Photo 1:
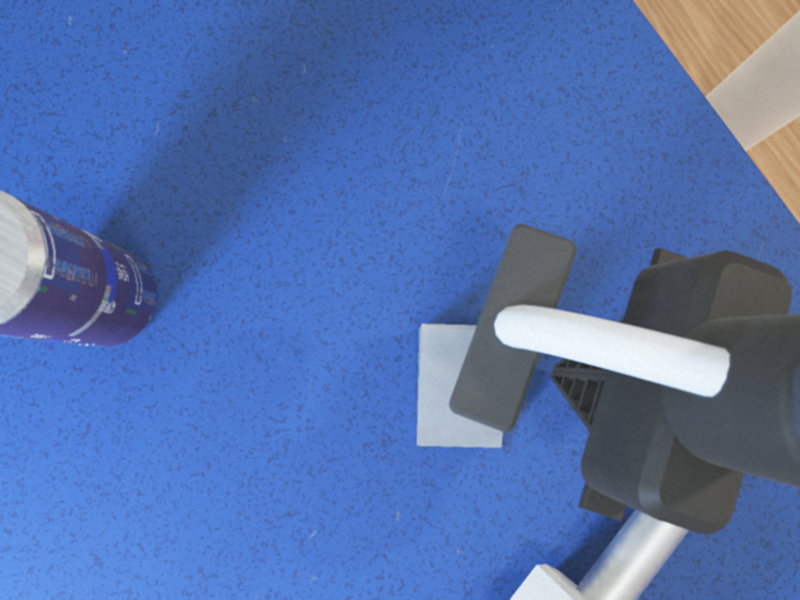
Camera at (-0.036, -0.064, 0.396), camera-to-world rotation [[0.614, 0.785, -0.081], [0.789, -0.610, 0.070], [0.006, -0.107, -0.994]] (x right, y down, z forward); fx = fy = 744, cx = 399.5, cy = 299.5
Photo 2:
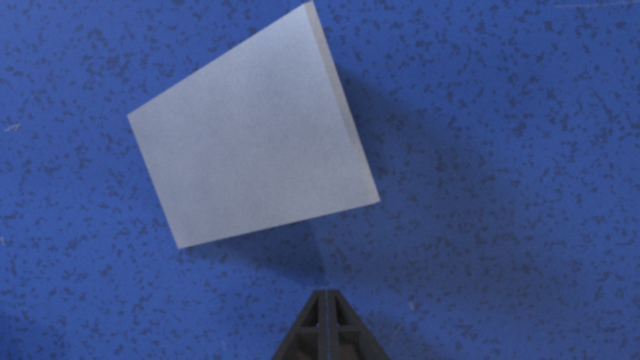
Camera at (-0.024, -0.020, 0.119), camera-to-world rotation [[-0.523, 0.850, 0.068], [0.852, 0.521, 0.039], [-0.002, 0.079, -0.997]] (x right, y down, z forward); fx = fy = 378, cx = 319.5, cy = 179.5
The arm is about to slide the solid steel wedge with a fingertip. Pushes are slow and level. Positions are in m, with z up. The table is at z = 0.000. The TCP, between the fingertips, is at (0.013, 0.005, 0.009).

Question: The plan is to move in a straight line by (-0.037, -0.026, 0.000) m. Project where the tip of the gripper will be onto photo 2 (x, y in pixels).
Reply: (317, 150)

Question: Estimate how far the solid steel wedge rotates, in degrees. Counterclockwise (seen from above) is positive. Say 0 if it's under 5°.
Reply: 16

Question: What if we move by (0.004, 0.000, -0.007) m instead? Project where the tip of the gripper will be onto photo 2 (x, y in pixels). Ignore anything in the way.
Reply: (320, 303)

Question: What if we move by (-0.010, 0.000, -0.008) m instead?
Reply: (342, 266)

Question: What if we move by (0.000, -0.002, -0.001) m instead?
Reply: (320, 295)
